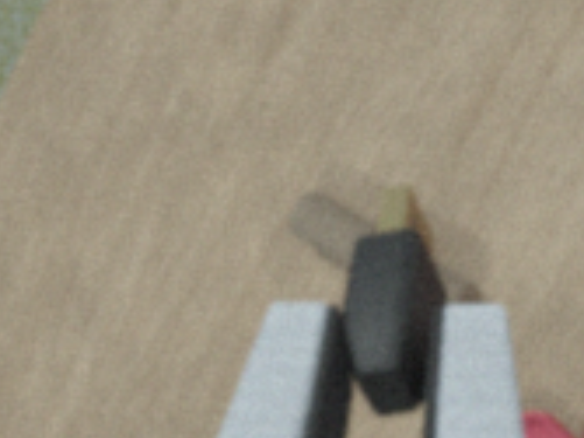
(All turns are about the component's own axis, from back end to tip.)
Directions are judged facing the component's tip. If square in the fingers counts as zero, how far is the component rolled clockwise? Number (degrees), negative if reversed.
+15.1
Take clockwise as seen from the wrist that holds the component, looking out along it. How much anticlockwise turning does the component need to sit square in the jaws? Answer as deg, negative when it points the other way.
-15.1
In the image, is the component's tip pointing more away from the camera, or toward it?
Away
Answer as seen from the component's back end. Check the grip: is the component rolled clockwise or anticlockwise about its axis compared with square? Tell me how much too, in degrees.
Anticlockwise, 15.1 degrees
